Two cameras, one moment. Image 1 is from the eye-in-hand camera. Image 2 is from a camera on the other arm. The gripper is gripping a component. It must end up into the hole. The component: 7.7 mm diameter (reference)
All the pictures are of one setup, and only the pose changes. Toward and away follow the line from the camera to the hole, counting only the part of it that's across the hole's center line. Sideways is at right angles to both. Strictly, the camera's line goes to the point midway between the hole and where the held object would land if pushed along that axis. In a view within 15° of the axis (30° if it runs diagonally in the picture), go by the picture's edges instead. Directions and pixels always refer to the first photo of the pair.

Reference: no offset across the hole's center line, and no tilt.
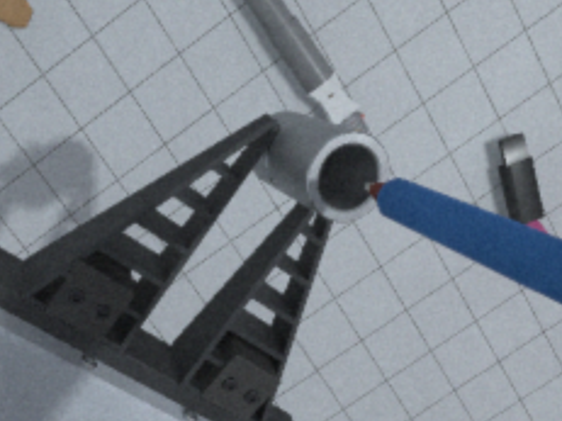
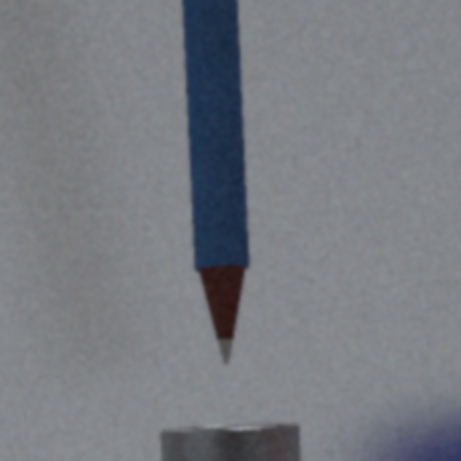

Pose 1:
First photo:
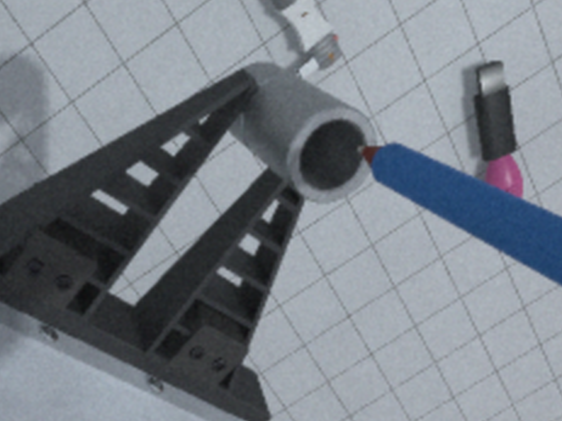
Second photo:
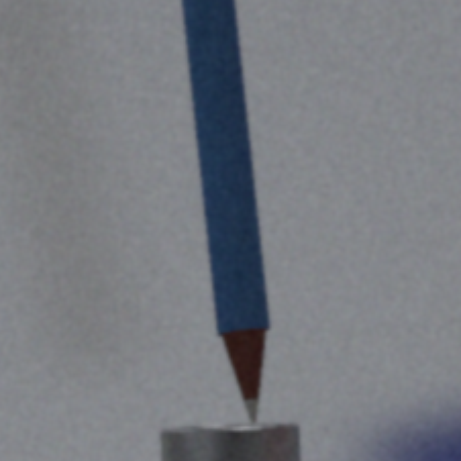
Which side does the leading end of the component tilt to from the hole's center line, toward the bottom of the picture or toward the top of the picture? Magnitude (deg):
2.7° down

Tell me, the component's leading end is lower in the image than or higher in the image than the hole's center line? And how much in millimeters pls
4.1 mm higher

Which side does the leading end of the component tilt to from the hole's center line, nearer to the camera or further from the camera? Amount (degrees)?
3.3° further

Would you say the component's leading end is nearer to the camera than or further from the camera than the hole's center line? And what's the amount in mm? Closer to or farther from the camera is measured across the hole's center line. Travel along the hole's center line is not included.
3.8 mm further
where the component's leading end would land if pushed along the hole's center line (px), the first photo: (358, 147)

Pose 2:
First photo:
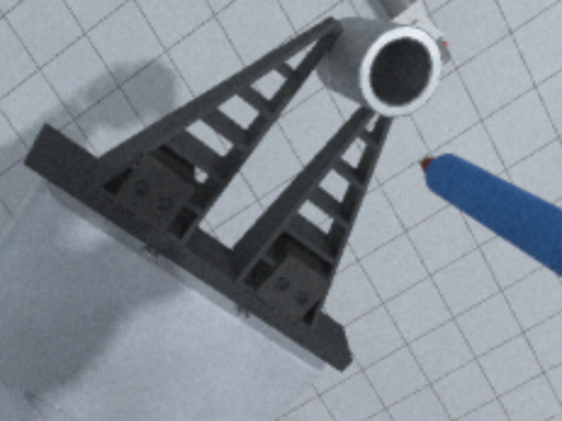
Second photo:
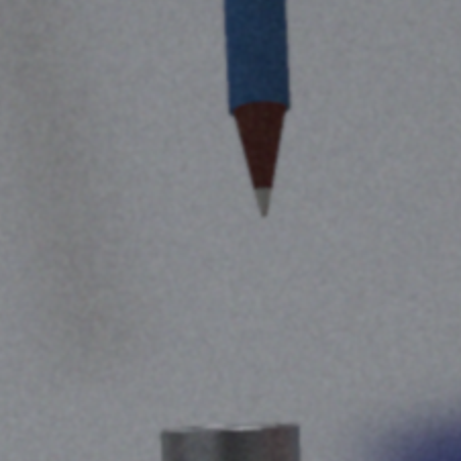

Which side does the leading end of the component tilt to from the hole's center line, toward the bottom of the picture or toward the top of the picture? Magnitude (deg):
0.0°

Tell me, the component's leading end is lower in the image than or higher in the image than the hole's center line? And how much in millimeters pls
14.0 mm lower

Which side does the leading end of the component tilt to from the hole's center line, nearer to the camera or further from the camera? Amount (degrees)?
0.0°
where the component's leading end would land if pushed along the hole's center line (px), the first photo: (380, 136)

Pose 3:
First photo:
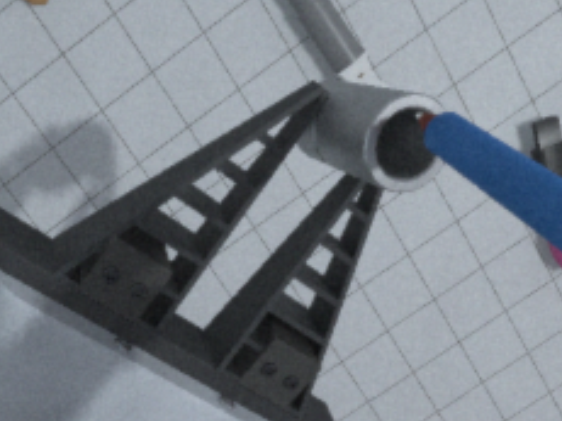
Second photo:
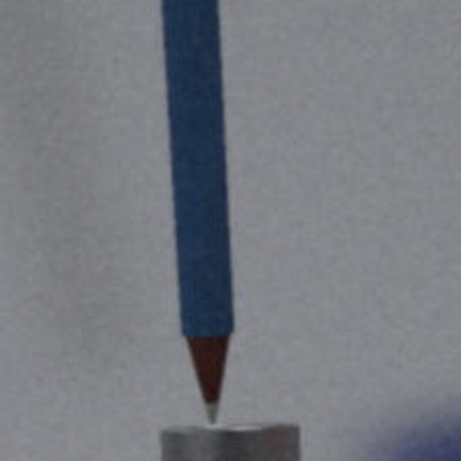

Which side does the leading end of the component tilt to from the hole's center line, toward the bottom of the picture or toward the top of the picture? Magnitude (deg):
9.1° up

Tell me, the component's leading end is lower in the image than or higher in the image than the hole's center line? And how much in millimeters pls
5.7 mm higher

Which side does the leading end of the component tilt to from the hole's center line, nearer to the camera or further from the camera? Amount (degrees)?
4.0° further
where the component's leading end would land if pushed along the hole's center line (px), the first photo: (417, 115)
